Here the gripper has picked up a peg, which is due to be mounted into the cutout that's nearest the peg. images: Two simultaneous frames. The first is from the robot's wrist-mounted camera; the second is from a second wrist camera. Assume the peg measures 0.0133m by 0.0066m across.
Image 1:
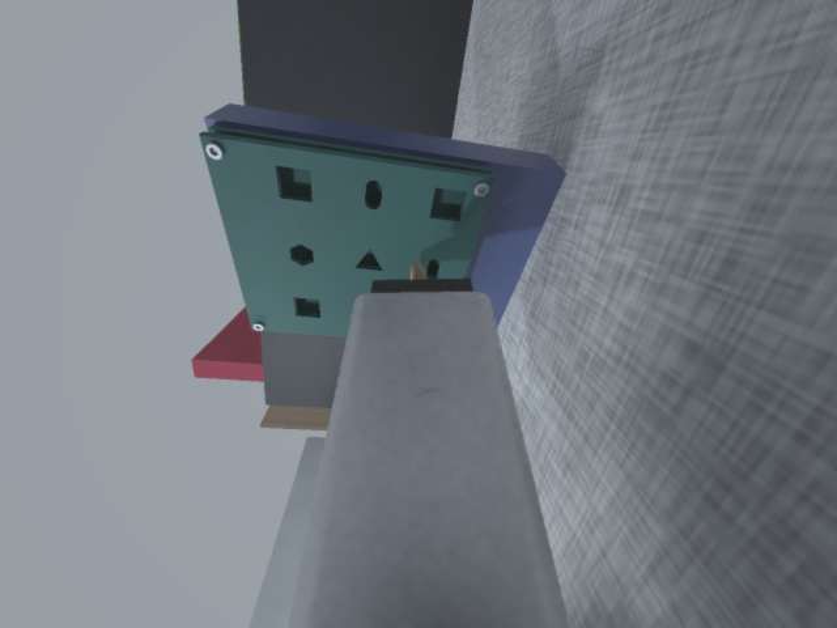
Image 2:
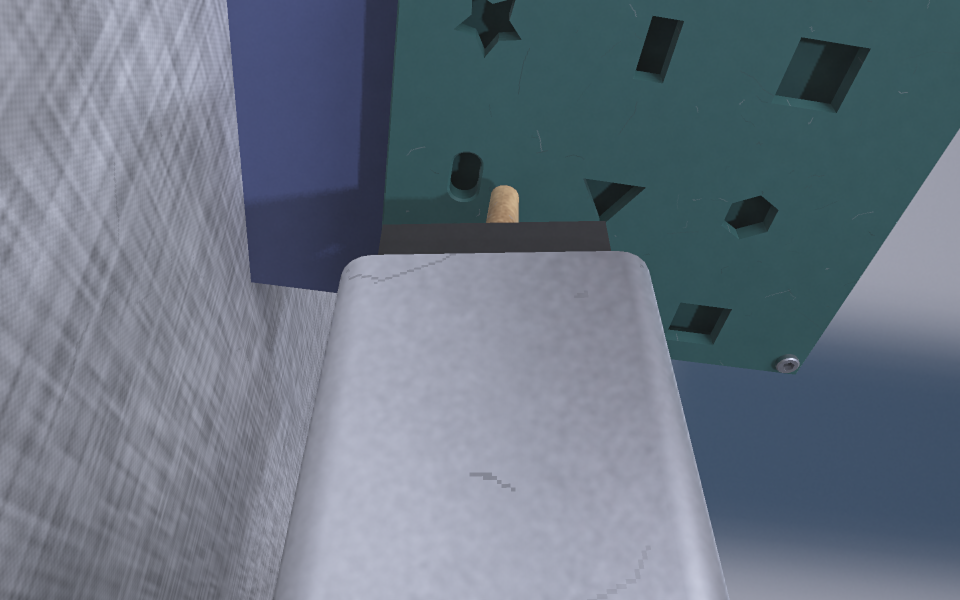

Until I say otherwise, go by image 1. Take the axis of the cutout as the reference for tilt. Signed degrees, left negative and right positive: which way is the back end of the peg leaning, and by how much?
+5°
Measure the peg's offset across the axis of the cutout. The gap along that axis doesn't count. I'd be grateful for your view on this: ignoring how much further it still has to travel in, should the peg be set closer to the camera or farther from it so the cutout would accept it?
farther
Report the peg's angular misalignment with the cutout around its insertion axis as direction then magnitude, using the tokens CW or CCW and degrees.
CCW 10
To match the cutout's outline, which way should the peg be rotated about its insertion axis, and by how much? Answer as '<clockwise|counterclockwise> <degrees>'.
clockwise 10
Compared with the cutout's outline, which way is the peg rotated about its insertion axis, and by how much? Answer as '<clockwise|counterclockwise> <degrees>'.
counterclockwise 10
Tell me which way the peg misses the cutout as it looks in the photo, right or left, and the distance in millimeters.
Left, 9.5 millimeters
